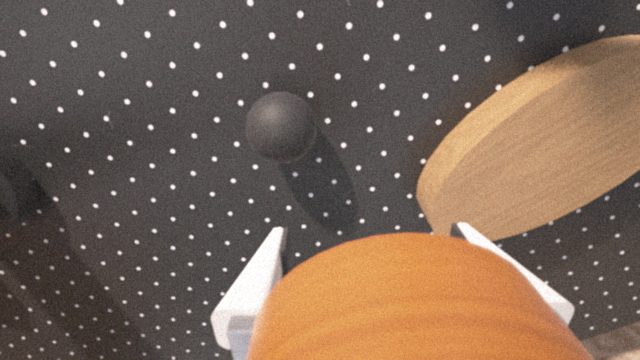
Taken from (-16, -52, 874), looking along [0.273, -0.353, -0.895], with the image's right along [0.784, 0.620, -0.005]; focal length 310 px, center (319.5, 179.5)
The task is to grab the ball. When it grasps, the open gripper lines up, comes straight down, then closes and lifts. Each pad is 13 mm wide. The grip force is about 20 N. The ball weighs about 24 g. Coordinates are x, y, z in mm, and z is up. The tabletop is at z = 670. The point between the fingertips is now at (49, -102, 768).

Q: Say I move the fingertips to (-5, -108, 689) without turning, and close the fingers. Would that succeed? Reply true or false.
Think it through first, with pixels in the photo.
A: Open fingertips: (223, 120) and (333, 117)
Their height above the table: 19 mm
Way in: clear.
The fingers overlap it by 23 mm from their tips.
Width at the pads: 41 mm
Once gripped, the pads press on it head-on.
Weight: about 24 g
Center of mass: (281, 128), 5 mm horizontally from the middle of where it's gripped
The pads can hold that.
Answer: true

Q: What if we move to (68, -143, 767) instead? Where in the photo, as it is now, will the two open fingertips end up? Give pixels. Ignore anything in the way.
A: (272, 311) and (409, 308)

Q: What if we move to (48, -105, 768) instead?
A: (282, 241) and (441, 237)

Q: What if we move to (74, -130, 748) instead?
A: (300, 273) and (426, 270)
